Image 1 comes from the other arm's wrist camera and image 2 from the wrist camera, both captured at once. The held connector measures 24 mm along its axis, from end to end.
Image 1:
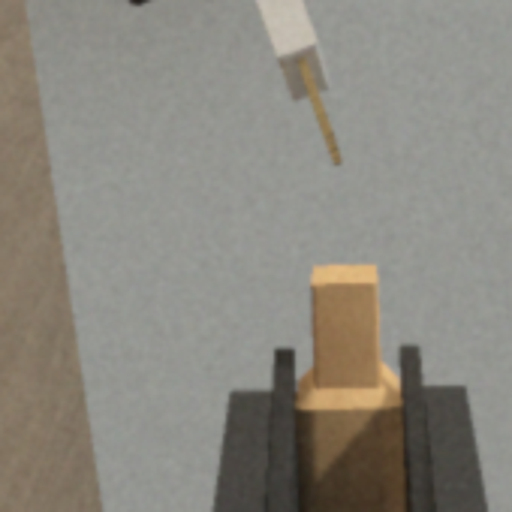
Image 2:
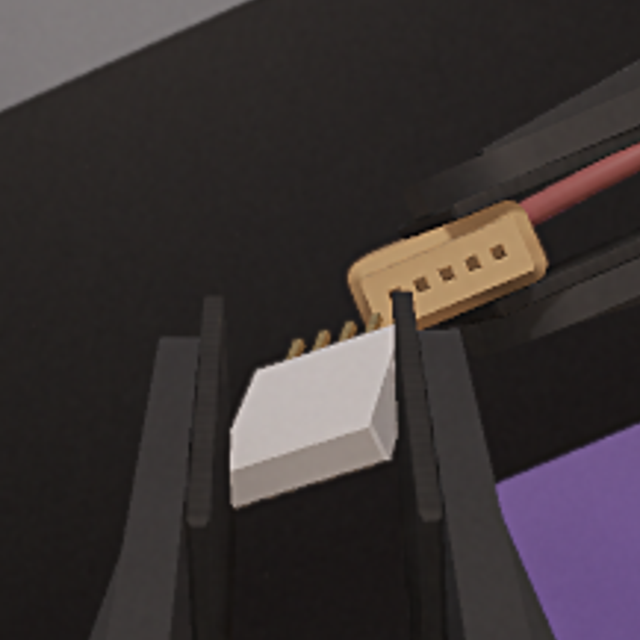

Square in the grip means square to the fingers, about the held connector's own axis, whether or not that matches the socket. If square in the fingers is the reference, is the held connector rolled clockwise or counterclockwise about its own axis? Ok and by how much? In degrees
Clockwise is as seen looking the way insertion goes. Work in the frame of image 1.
counterclockwise, 23°
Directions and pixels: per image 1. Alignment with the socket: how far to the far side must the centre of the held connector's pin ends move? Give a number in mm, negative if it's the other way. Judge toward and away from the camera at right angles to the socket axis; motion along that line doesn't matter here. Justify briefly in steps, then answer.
Leading end at x=334, y=149, socket at x=344, y=273
Gap along the axis ≈ 9.4 mm
Pushed straight in, it lands at x=337, y=263
Its miss has a component of 10.5 px to the far side
Scale that way ≈ 1.12 px/mm
Offset = 10.5 / 1.12 = 9.4 mm
So: -9.4
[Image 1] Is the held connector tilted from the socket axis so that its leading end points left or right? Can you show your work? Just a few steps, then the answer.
Leading end at x=334, y=149
10 mm back along its center line: x=293, y=42
If it were straight, that would be at x=330, y=29
The difference has a component of 37.0 px left
At about 11.86 px/mm, that's 37.0 / 11.86 = 3.1 mm
Its tail end leans asin(3.1 / 10) = 18° that way, so its leading end points right
So: right
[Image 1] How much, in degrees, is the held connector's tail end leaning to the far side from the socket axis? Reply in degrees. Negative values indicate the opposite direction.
17
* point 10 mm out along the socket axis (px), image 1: x=340, y=146
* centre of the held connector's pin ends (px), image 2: x=351, y=326
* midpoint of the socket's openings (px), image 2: x=447, y=274
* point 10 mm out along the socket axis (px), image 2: x=447, y=278
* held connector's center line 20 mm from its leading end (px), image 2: x=309, y=440
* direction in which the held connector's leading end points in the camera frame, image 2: [0.24, -0.25, 0.94]
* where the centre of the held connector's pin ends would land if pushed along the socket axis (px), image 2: x=355, y=320
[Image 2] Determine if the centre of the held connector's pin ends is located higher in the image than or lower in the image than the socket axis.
lower
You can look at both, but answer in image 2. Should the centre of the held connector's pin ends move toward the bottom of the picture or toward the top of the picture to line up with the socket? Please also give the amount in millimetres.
up, 4.1 mm
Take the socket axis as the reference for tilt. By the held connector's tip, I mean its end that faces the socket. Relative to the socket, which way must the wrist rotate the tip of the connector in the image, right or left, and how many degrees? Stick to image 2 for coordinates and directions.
Left, 8 degrees
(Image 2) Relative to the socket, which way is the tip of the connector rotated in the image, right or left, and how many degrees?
Right, 8 degrees
